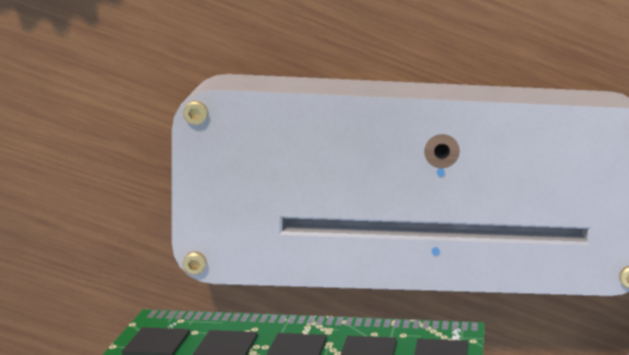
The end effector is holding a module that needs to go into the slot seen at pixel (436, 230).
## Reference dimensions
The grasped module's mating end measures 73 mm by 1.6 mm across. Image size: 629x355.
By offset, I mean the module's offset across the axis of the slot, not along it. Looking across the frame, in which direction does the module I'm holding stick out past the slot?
To the left.
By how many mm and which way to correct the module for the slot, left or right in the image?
28 mm right
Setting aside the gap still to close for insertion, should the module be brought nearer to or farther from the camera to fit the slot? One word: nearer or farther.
nearer
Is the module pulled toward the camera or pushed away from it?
pushed
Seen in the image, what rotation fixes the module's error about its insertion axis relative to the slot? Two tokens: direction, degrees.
clockwise 4
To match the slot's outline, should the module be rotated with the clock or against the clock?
with
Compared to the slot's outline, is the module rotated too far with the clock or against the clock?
against
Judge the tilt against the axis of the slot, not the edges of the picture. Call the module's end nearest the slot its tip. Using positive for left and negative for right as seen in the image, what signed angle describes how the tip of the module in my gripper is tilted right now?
-8°
